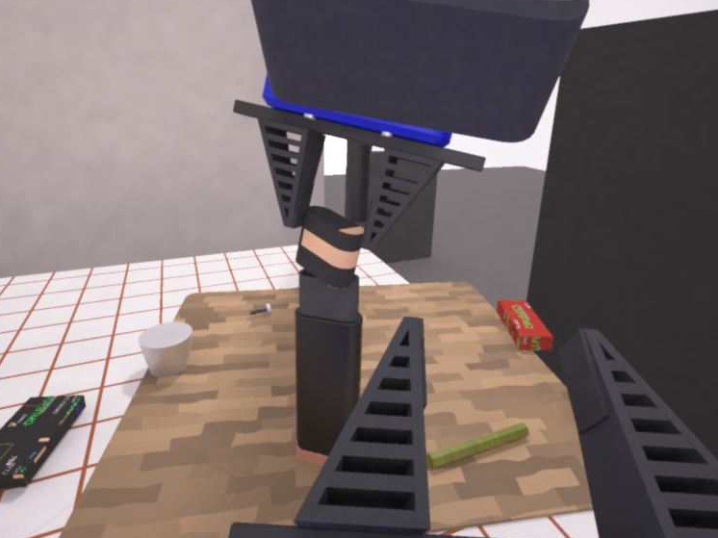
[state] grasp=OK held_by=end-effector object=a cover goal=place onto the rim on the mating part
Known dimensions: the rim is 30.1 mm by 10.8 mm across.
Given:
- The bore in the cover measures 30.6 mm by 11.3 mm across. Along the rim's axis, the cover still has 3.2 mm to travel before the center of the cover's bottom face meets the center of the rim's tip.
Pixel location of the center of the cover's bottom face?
(322, 271)
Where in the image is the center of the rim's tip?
(328, 274)
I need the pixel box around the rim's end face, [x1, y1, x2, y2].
[298, 267, 359, 282]
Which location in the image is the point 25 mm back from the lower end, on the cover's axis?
(333, 223)
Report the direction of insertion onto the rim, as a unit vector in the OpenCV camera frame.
[-0.03, 0.96, 0.28]
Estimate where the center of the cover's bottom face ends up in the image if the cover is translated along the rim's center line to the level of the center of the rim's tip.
(322, 277)
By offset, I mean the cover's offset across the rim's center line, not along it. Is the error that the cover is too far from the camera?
No
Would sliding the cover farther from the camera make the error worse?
No
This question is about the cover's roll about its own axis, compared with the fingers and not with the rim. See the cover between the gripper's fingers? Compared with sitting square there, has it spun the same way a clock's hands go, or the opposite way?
It has spun the same way as a clock's hands, by 28°.
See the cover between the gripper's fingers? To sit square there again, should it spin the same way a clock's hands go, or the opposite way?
It should spin the opposite way to a clock's hands, by 28°.
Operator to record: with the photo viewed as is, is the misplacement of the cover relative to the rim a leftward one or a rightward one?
Leftward
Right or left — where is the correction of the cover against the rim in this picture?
Right
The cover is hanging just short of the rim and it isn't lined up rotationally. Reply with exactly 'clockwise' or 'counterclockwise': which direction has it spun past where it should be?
clockwise
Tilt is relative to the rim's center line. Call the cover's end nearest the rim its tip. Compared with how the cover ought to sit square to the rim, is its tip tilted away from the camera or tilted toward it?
Away from the camera
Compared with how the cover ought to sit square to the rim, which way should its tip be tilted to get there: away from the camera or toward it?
Toward it
